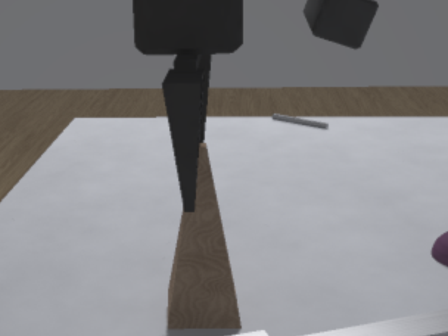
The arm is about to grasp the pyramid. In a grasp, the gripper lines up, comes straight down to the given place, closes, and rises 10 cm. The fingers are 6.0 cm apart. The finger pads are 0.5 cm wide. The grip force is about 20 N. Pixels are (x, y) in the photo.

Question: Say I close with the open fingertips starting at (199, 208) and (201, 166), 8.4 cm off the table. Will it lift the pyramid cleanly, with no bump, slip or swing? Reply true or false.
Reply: true
